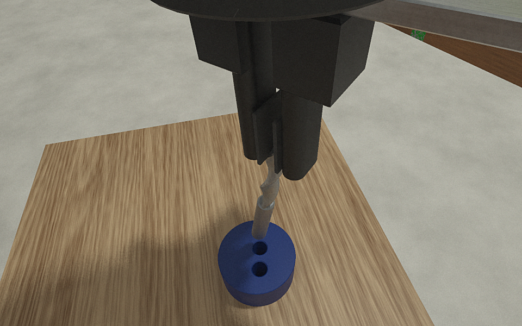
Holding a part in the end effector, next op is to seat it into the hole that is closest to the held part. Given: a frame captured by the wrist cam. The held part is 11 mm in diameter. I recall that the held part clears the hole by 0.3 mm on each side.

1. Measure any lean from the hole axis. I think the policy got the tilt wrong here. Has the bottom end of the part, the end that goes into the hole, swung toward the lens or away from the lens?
away
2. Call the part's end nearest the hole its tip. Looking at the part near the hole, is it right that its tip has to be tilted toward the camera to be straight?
Yes
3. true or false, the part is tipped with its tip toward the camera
false
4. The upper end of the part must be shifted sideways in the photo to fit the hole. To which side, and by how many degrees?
Left, 7°
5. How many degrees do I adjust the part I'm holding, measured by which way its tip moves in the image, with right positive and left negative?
7°
